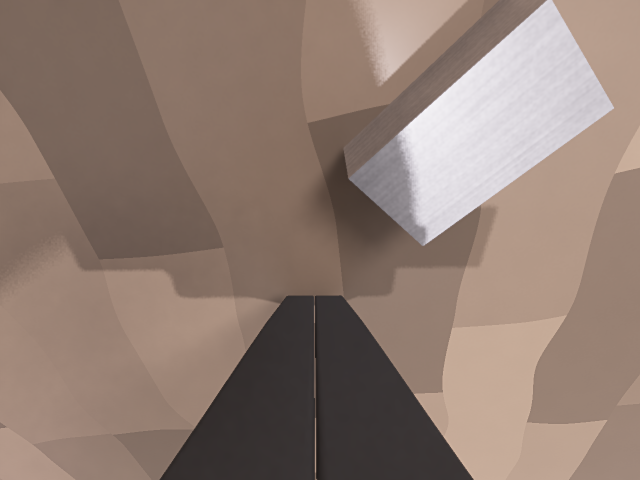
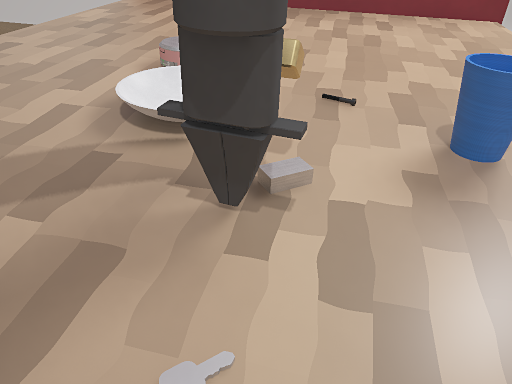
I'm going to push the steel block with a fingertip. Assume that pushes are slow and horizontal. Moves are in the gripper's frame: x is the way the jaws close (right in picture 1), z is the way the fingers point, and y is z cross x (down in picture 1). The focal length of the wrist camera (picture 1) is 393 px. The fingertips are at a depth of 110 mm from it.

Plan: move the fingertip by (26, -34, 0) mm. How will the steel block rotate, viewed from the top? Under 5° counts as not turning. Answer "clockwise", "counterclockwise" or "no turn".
counterclockwise

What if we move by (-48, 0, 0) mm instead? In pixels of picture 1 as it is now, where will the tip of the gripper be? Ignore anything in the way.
(140, 308)
